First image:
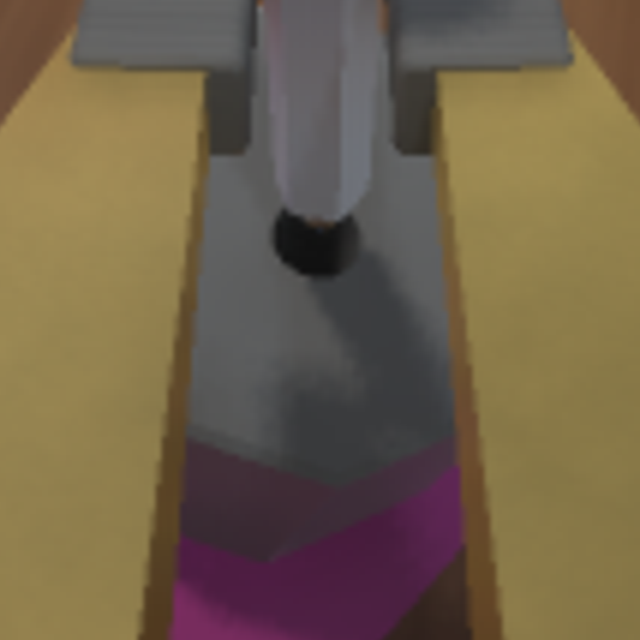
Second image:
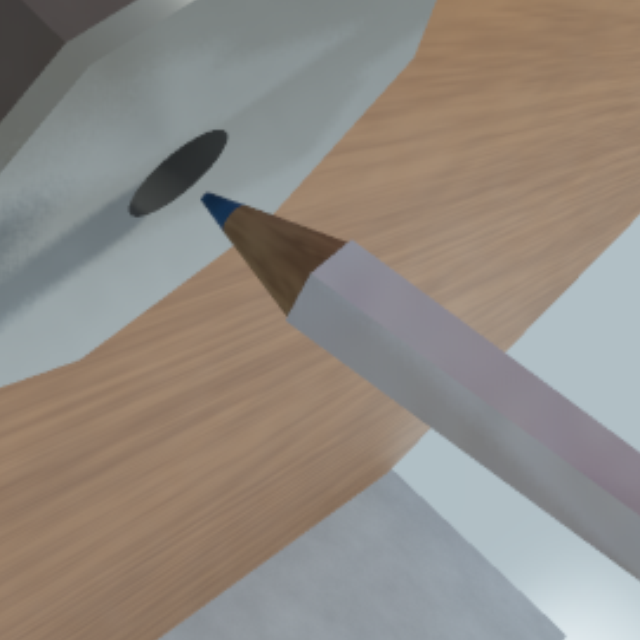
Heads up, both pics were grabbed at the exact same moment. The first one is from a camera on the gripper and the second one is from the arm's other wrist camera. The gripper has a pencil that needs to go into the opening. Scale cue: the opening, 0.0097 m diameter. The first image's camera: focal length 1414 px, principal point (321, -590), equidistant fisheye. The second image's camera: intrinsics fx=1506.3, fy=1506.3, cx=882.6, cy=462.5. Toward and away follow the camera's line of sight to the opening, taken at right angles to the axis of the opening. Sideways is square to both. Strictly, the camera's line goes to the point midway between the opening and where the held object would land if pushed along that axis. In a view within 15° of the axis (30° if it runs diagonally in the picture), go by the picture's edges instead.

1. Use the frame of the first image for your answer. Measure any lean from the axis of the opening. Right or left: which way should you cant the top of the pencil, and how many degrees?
Right, 10 degrees
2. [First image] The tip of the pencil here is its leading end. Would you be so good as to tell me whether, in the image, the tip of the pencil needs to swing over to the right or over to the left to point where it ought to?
It needs to swing 10° over to the left.
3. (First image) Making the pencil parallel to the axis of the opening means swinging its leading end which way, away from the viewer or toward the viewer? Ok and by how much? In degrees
Toward, 5°
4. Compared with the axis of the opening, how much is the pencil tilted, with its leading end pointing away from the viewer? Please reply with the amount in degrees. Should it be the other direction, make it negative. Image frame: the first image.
5
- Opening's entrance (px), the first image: (317, 238)
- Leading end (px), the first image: (321, 227)
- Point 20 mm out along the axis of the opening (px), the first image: (357, 158)
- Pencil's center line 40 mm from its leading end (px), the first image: (321, 42)
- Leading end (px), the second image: (205, 196)
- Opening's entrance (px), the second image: (179, 173)
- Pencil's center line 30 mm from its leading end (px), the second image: (515, 425)
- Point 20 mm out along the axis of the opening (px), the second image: (369, 356)
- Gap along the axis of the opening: 2.6 mm
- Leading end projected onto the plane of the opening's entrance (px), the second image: (180, 172)
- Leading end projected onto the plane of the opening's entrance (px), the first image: (316, 237)
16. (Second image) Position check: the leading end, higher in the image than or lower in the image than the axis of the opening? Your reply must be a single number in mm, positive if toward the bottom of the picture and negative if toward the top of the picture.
-0.1
